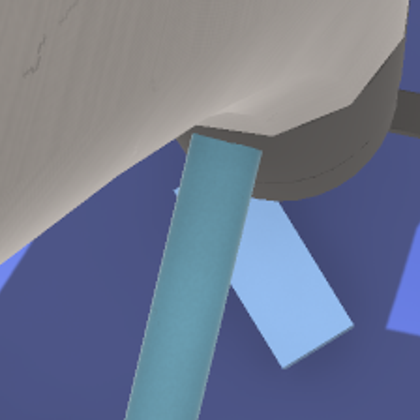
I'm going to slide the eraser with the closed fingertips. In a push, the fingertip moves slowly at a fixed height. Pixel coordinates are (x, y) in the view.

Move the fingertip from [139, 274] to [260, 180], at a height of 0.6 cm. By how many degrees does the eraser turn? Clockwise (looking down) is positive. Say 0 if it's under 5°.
46
